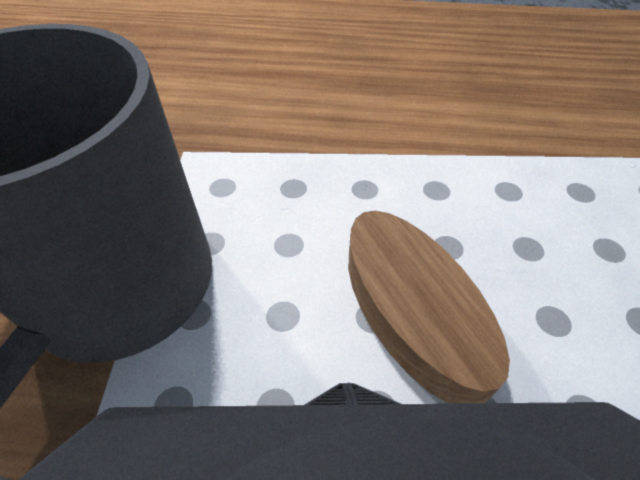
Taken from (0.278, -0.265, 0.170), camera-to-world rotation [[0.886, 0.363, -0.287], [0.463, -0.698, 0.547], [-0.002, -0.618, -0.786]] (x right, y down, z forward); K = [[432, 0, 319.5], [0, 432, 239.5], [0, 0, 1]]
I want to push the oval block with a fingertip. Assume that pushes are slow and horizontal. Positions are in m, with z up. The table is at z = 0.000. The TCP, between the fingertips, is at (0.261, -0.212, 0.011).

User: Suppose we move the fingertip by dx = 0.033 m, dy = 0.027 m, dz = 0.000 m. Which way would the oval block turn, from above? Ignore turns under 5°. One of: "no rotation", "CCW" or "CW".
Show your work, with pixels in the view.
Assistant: The push goes from (346, 390) to (456, 369).
In the view, it goes mostly right.
The center of mass is at (417, 300).
The push's line passes below the center of mass.
Pushing right, below the center of mass, turns it counterclockwise.
Answer: CCW
